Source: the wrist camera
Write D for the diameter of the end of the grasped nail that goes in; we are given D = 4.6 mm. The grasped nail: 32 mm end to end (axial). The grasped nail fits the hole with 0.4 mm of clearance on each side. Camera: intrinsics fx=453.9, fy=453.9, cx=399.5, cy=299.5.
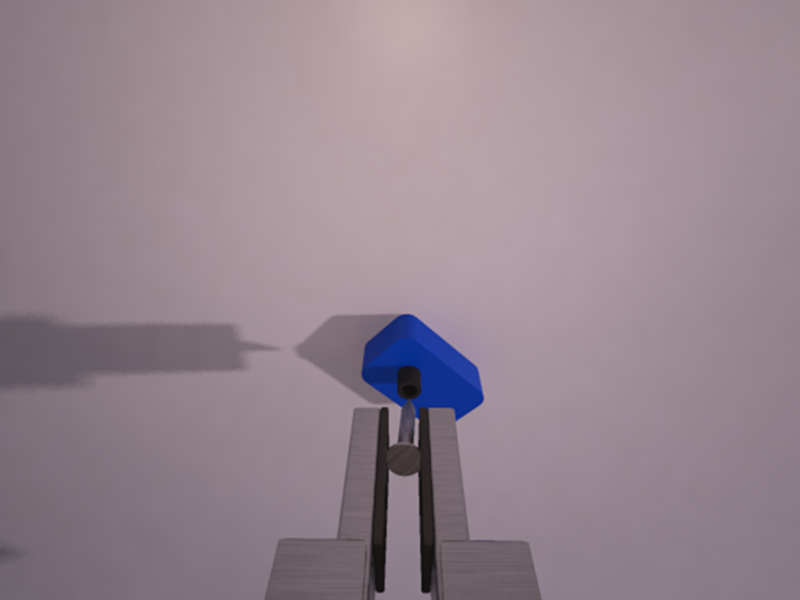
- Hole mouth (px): (409, 390)
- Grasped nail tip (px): (409, 399)
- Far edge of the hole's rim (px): (409, 396)
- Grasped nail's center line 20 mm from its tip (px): (406, 435)
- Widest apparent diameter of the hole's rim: 16 px
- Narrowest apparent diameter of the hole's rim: 12 px
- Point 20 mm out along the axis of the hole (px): (409, 436)
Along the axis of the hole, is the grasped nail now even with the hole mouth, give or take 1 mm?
No
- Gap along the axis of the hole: 5 mm
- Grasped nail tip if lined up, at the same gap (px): (409, 402)
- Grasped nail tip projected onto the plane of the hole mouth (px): (409, 388)
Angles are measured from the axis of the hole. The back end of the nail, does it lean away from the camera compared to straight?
No
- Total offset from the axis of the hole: 1 mm
